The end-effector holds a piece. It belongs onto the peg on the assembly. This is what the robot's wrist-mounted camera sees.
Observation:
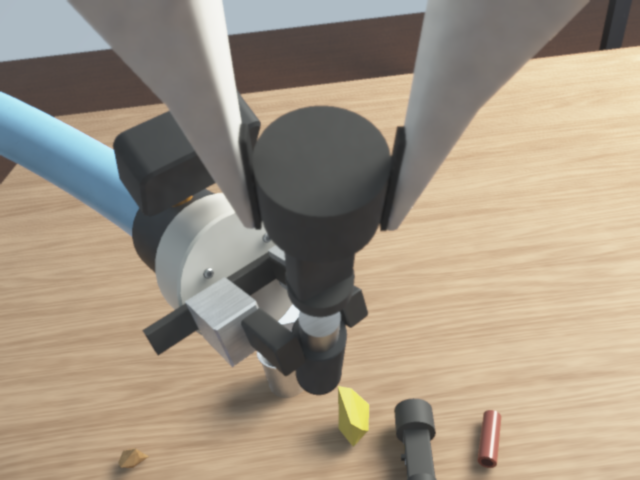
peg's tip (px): [319, 316]
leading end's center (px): [319, 286]
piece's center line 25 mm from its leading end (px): [320, 251]
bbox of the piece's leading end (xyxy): [286, 256, 353, 317]
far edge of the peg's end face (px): [319, 297]
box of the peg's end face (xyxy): [298, 297, 340, 336]
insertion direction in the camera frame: [-0.01, 0.49, 0.87]
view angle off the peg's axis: 21°
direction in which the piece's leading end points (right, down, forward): [-0.01, 0.49, 0.87]
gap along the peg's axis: 28.4 mm
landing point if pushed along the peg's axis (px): [319, 316]
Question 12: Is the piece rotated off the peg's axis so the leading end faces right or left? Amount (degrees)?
0°
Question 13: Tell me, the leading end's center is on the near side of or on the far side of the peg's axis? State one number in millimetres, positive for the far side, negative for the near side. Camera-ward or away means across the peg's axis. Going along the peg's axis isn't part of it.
0.0
